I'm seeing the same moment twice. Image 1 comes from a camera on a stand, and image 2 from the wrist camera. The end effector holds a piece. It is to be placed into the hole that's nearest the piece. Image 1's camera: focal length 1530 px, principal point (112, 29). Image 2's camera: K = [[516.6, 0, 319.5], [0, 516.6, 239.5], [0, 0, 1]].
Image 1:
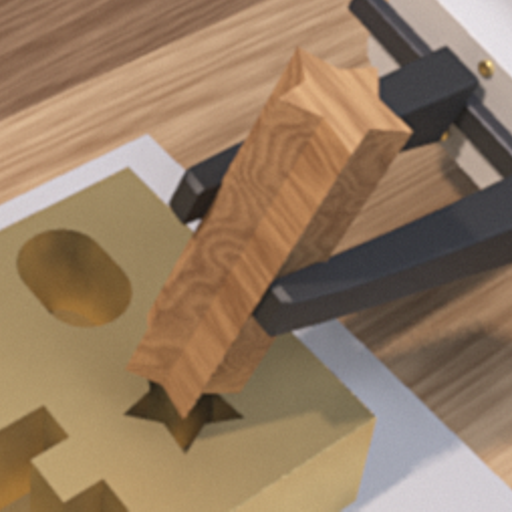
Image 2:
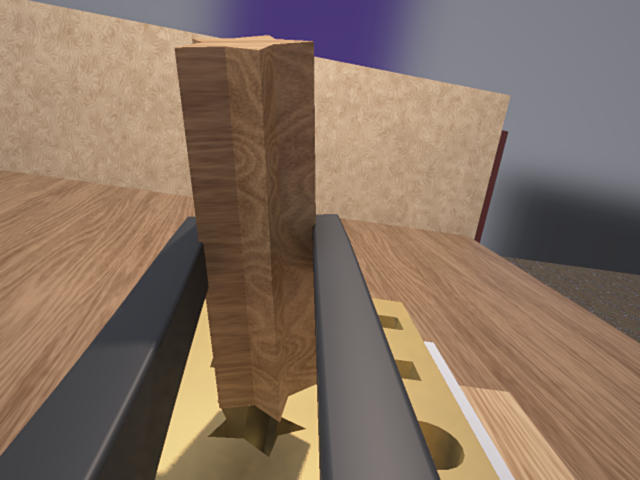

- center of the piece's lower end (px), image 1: (181, 365)
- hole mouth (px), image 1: (183, 399)
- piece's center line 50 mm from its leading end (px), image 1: (253, 246)
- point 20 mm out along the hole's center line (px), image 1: (188, 352)
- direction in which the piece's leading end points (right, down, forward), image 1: [-0.31, 0.70, 0.64]
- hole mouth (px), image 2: (255, 422)
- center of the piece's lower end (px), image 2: (265, 385)
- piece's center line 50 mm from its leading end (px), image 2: (256, 245)
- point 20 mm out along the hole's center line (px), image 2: (264, 367)
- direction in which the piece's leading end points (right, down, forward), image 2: [0.01, 0.89, 0.45]
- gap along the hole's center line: 13.6 mm
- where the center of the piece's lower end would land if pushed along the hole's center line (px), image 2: (259, 422)
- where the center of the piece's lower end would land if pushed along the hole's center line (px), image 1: (178, 396)
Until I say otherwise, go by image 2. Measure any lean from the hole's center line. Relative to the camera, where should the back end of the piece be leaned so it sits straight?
Away from the camera
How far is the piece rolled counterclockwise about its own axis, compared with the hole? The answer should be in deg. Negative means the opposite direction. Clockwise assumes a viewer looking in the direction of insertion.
0
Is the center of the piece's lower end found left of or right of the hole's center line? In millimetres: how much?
right, 1.4 mm
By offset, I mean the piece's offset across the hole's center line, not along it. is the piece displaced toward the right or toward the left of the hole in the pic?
toward the right
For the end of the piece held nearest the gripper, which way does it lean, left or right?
left
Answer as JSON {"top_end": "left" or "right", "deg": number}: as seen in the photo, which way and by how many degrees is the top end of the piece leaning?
{"top_end": "left", "deg": 10}
